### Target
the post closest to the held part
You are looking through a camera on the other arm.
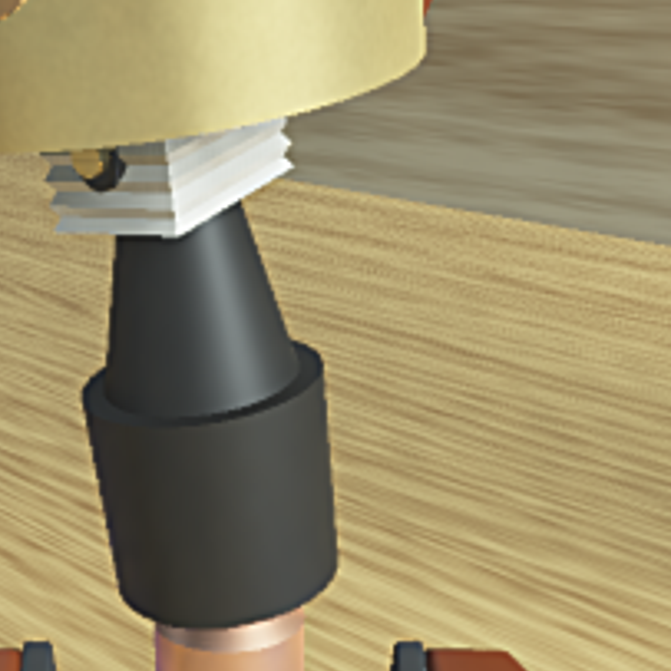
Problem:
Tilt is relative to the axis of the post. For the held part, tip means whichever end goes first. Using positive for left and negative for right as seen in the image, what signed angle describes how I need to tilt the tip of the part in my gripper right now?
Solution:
6.0°

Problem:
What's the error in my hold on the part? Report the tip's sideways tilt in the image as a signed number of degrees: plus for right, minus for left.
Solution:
6.0°

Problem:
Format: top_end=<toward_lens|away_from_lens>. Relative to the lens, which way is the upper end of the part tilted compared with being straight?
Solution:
top_end=toward_lens

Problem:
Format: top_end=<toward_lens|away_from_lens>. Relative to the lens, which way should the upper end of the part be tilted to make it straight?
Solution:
top_end=away_from_lens

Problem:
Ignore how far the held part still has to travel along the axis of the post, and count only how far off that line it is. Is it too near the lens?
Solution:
No

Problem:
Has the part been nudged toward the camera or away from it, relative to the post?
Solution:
Away from it

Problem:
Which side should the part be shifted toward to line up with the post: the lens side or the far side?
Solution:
the lens side
